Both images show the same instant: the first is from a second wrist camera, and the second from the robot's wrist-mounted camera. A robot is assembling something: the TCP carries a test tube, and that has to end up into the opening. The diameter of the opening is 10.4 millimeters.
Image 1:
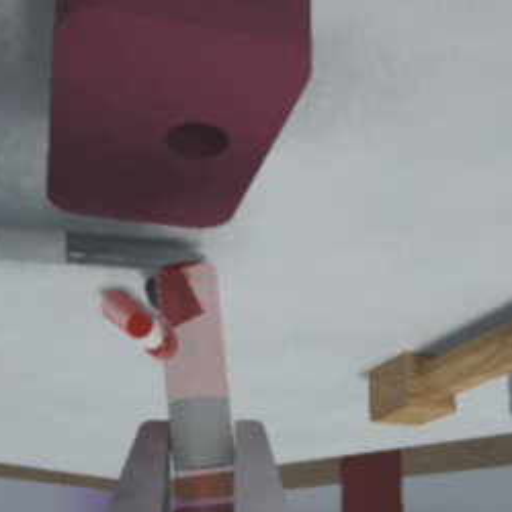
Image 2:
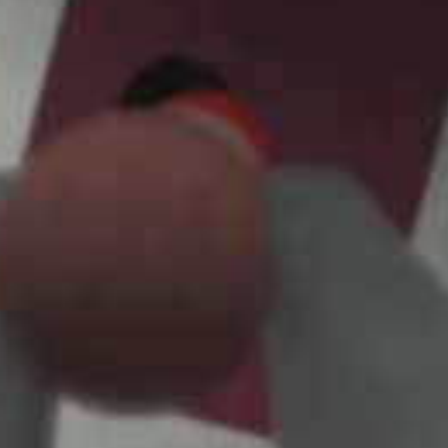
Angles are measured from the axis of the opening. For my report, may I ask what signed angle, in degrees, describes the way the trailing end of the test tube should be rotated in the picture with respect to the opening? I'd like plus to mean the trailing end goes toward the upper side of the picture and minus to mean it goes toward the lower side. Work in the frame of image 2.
-7°

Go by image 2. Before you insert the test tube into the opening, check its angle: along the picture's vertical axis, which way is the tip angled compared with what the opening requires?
Down

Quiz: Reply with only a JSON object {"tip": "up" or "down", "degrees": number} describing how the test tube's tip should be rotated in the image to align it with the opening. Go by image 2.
{"tip": "up", "degrees": 7}

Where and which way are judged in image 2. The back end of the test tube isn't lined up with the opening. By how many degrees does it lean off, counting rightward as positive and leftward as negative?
-5°

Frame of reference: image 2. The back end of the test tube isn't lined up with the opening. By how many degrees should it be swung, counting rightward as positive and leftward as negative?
+5°

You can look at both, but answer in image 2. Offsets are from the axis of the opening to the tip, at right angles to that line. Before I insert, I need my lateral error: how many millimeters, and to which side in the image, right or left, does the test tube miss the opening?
1.6 mm, right

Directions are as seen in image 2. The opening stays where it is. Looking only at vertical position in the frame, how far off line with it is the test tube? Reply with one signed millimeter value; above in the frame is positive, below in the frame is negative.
+0.9 mm
